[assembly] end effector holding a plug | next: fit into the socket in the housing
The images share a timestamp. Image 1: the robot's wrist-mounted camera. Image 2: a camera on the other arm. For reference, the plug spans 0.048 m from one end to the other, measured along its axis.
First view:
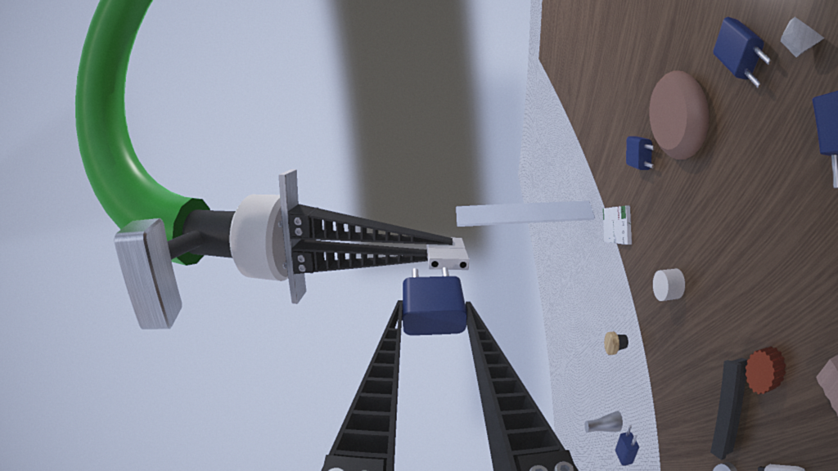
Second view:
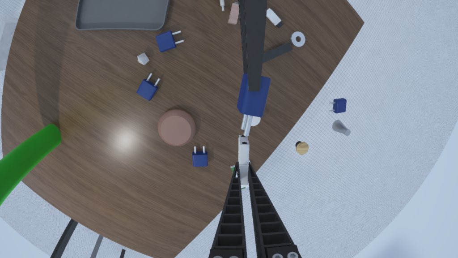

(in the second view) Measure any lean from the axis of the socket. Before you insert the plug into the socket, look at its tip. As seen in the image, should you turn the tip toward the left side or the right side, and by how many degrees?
The right side, 11 degrees
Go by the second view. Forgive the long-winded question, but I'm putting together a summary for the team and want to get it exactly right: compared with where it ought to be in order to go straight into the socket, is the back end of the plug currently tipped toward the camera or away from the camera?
Away
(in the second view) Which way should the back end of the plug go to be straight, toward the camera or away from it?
Toward the camera, by 2°.
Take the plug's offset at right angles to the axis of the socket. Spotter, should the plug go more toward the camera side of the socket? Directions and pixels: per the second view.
No
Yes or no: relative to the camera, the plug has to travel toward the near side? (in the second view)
No
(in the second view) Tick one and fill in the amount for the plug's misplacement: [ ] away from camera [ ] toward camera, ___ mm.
Toward camera, 13.2 mm
